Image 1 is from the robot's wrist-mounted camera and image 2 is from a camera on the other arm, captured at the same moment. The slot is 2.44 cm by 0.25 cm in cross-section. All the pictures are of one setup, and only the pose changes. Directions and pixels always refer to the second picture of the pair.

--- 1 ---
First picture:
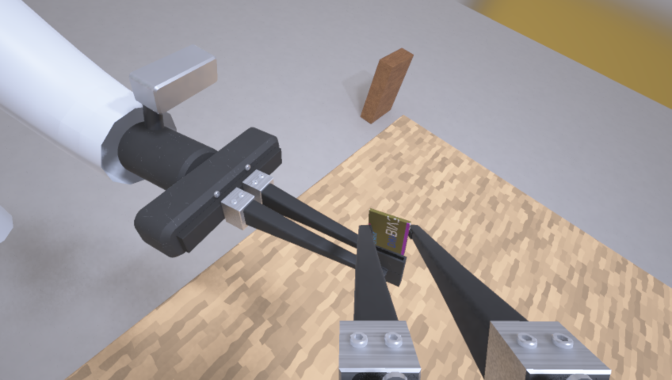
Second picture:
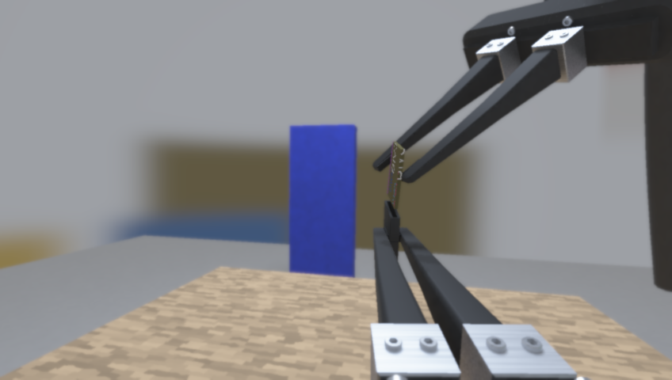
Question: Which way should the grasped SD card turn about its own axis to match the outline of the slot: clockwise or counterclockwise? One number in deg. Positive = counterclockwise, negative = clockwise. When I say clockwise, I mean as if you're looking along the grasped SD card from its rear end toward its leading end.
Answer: -1

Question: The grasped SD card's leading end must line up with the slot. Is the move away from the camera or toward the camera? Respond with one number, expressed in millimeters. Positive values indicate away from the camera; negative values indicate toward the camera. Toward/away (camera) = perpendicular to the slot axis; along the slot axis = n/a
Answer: 0.0

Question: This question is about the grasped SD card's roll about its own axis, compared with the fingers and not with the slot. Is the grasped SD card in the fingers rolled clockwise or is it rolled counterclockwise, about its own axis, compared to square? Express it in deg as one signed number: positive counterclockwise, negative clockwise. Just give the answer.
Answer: -25

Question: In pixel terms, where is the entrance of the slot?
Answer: (391, 208)

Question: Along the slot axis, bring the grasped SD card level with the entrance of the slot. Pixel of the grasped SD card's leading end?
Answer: (391, 208)

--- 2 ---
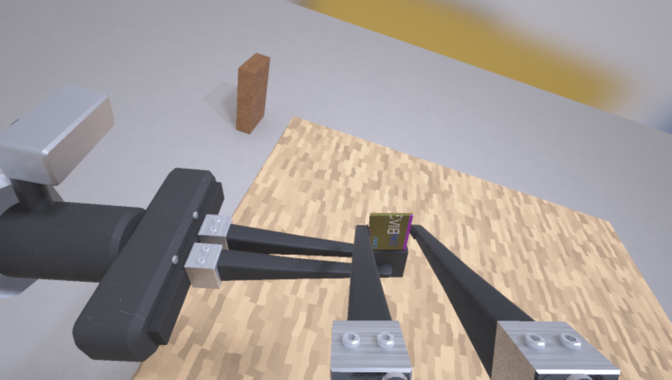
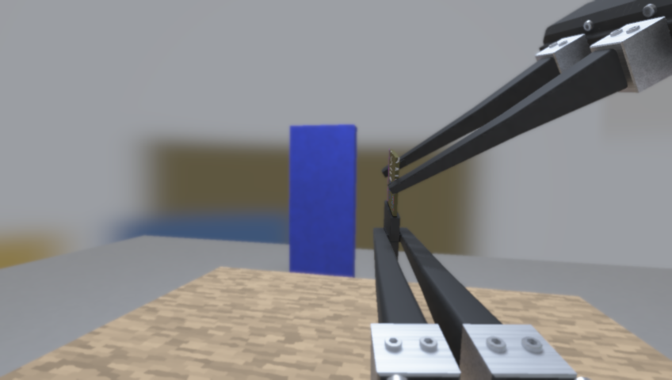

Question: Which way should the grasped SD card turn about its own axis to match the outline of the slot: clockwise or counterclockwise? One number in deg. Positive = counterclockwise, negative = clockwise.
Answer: 0

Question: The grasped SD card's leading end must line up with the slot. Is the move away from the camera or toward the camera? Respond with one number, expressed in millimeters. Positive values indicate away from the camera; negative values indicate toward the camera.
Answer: 0.0

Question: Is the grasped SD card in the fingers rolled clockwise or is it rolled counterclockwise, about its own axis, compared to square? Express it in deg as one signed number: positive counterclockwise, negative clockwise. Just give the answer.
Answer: 0

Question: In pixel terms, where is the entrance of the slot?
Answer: (391, 208)

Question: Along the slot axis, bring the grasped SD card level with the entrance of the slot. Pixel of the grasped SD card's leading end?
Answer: (391, 208)

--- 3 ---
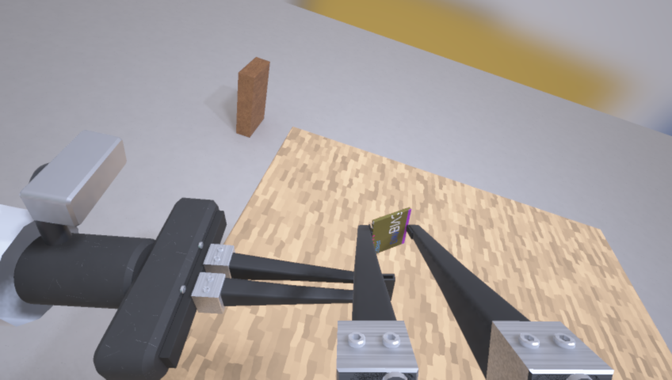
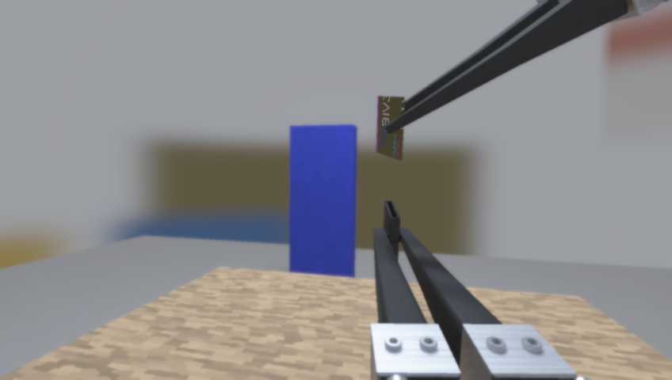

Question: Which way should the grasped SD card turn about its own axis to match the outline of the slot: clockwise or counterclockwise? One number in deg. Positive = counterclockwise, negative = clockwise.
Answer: -24

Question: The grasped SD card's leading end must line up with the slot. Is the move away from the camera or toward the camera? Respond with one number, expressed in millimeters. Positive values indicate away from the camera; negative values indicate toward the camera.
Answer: -5.1

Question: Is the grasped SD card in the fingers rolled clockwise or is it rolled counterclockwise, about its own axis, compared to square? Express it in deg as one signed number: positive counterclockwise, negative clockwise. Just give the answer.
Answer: 24

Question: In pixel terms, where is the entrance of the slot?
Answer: (391, 208)

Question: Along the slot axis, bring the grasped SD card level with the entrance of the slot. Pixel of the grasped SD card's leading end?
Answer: (386, 205)
